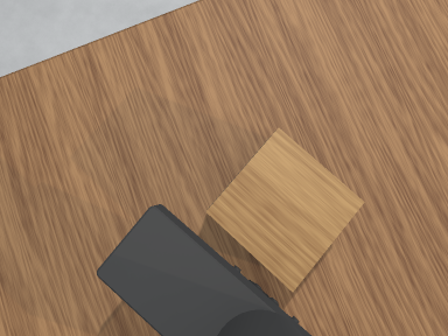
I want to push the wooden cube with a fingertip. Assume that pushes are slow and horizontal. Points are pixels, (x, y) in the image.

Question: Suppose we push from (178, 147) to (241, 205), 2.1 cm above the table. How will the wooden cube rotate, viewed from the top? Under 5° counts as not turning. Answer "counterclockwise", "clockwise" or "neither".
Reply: counterclockwise
